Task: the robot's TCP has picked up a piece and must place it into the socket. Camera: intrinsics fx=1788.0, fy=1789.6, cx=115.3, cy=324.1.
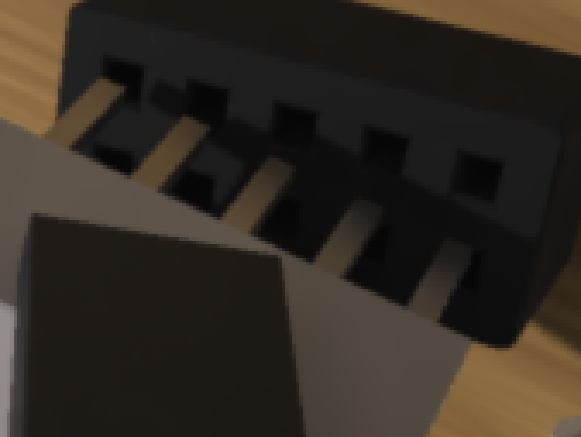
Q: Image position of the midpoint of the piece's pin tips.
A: (266,209)
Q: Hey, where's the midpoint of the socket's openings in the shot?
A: (285,174)
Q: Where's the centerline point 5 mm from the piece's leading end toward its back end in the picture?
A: (244,239)
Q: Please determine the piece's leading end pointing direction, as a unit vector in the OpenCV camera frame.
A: [0.42, -0.53, 0.73]
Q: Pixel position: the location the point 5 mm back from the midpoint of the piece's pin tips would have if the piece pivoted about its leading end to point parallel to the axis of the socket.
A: (244,228)
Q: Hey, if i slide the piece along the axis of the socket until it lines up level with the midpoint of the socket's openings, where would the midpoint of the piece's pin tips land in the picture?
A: (275,202)
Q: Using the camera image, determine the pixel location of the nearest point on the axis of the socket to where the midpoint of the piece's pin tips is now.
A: (276,181)
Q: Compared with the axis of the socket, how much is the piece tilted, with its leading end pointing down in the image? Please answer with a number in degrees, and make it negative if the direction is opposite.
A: -11.9
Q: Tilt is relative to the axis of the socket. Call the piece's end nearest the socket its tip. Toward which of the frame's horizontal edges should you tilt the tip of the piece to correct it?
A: Toward the bottom edge
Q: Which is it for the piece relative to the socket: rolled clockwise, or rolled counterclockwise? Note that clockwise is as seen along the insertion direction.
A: clockwise
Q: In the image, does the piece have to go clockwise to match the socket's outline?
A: No.
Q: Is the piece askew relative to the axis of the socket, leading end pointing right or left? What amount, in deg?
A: right, 0.6°
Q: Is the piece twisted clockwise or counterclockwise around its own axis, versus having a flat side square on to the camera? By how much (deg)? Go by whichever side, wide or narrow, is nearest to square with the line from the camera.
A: counterclockwise, 13.9°
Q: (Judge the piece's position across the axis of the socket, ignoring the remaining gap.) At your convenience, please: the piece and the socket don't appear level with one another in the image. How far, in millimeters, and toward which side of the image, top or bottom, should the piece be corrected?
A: Toward the top, 2.6 mm
